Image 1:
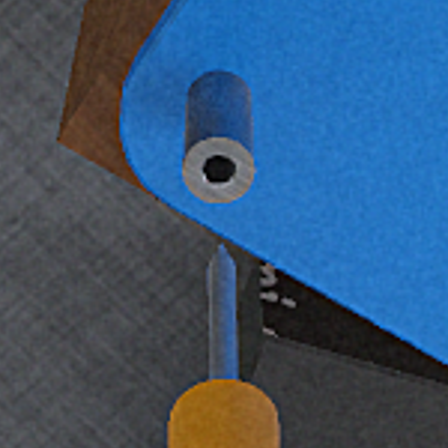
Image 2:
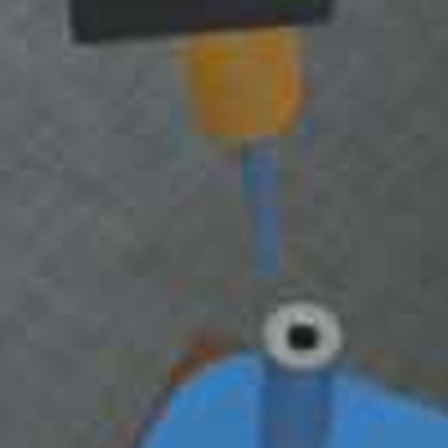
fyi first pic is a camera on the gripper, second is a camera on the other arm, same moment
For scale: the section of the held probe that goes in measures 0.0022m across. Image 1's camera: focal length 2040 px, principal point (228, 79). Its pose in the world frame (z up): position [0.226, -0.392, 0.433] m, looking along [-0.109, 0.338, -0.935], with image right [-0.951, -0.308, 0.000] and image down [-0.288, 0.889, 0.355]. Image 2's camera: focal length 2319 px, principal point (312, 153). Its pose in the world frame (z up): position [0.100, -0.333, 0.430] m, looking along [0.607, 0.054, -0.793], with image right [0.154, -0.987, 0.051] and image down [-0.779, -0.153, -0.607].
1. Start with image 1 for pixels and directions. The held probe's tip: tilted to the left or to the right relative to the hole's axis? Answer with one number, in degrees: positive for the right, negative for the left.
-1
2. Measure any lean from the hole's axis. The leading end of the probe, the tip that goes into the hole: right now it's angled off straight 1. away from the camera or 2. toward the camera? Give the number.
2
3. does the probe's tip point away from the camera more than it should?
no
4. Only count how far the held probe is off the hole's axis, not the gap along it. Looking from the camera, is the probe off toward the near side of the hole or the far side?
Far side
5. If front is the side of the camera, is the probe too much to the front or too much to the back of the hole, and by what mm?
Too much to the back, 3 mm.
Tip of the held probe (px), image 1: (221, 245)
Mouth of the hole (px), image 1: (218, 170)
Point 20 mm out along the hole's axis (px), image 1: (217, 272)
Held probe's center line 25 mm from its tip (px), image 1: (224, 429)
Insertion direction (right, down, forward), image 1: [0.00, -0.35, 0.93]
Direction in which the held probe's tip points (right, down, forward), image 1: [-0.01, -0.46, 0.89]
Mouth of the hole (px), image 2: (302, 335)
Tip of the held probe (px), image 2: (272, 280)
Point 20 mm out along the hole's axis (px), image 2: (315, 191)
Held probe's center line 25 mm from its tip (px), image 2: (243, 89)
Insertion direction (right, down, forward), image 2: [-0.05, 0.61, 0.79]
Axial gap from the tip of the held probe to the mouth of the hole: 9 mm
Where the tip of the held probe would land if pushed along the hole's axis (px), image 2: (268, 342)
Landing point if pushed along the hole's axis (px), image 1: (221, 201)
